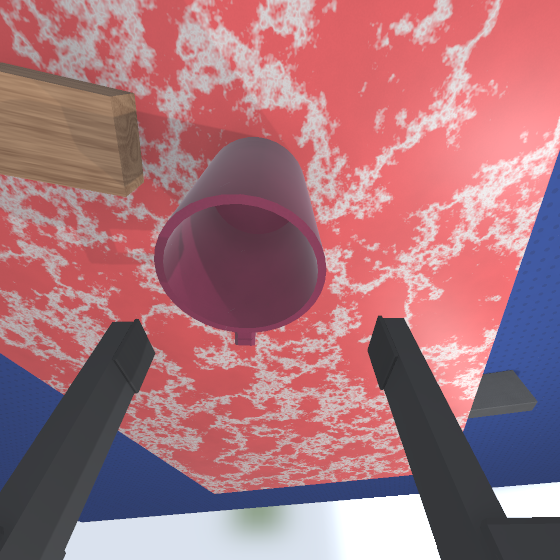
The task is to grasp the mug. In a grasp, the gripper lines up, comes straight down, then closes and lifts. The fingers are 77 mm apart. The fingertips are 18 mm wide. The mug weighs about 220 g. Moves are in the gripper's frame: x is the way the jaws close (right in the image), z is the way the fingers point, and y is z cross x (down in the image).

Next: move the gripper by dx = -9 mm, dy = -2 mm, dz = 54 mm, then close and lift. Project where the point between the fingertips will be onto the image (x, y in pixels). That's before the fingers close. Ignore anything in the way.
(247, 248)

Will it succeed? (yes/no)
yes

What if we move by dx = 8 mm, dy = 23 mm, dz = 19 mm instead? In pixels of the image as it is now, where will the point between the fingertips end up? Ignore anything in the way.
(282, 335)

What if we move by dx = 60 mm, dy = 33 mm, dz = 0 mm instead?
(406, 384)

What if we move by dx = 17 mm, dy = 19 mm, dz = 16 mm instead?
(303, 335)

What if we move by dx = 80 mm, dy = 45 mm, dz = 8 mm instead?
(435, 382)
